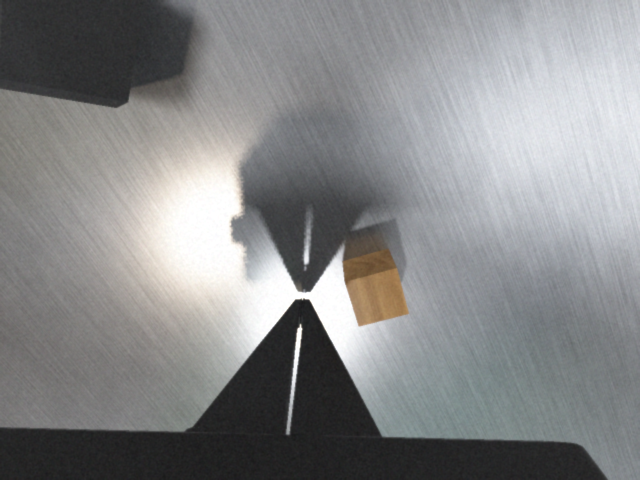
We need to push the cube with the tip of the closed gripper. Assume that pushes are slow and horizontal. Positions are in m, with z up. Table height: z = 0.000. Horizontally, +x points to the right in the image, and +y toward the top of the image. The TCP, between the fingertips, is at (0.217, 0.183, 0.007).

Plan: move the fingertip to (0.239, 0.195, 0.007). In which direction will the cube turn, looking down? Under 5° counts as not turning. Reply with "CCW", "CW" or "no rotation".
CW

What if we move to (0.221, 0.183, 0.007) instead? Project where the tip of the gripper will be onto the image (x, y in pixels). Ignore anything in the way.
(313, 303)

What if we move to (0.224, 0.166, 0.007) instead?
(319, 334)

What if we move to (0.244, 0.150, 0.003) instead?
(360, 359)
